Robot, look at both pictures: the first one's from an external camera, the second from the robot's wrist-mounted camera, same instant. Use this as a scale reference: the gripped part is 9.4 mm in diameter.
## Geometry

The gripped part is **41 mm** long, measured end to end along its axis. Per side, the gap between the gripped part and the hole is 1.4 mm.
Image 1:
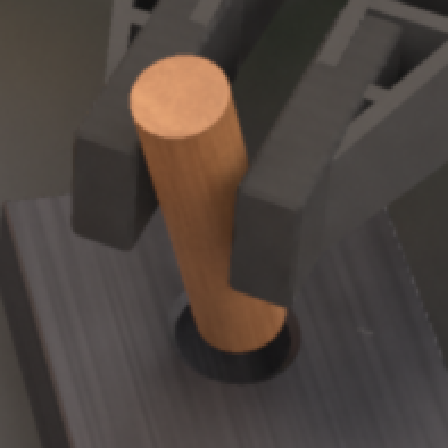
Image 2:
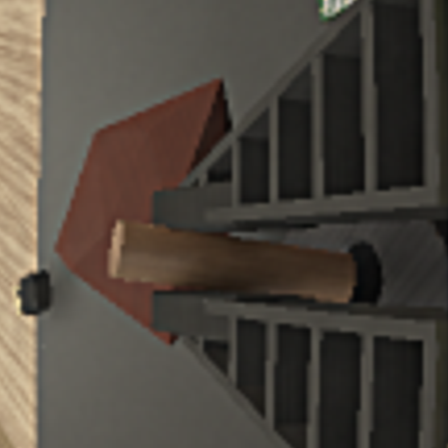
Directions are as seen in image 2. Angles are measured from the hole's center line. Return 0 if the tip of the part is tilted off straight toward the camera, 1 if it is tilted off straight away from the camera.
0
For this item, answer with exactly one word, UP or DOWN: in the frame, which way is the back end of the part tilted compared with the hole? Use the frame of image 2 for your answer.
UP
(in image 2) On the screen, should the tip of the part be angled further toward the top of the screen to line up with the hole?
Yes
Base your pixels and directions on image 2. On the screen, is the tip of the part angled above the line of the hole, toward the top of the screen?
No
